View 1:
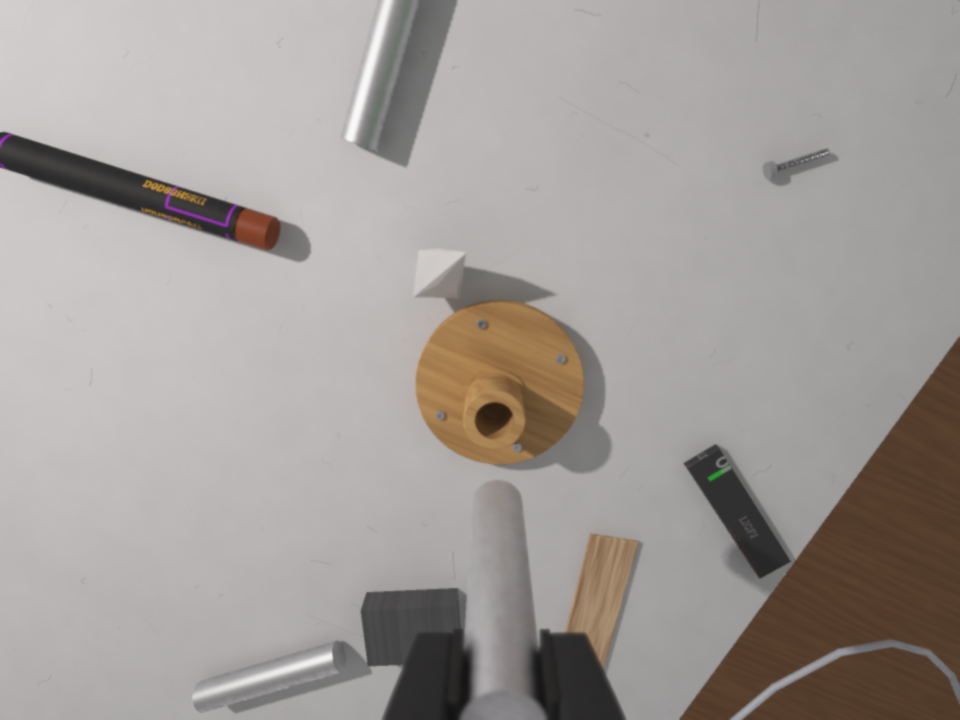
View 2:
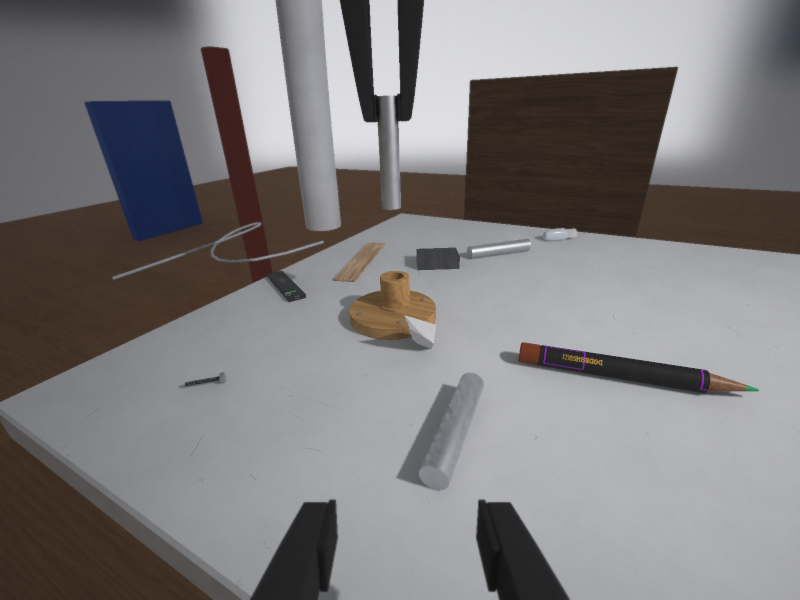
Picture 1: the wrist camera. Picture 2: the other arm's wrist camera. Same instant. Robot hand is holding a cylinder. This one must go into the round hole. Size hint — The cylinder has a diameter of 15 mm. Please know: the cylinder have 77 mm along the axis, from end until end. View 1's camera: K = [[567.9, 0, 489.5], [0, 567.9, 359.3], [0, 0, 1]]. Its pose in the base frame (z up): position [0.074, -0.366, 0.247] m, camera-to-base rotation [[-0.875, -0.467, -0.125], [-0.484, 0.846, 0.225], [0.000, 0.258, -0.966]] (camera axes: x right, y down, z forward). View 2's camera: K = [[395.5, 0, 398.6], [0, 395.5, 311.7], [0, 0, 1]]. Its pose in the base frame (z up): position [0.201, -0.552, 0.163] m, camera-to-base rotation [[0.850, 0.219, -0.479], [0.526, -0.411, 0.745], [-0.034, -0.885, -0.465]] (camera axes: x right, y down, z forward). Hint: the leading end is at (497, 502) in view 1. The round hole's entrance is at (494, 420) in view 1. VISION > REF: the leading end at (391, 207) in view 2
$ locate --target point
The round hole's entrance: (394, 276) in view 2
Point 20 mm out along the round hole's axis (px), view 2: (393, 253)
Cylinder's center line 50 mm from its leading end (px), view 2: (388, 137)
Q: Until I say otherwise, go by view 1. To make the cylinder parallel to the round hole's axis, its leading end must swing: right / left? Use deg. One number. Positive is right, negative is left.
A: 0
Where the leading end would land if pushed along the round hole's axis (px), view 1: (495, 432)
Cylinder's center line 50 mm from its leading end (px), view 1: (500, 617)
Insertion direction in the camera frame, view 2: [0.03, 0.88, 0.46]
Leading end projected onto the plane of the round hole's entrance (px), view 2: (394, 273)
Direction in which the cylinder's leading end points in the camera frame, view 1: [0.00, -0.26, 0.97]
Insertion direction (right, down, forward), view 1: [0.00, -0.26, 0.97]
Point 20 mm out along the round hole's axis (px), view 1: (494, 440)
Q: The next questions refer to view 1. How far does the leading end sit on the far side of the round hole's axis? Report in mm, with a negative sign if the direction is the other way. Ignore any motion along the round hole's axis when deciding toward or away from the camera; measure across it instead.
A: 4.8
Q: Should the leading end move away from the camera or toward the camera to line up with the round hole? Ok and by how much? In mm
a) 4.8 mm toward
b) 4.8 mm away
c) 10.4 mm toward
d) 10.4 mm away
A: a
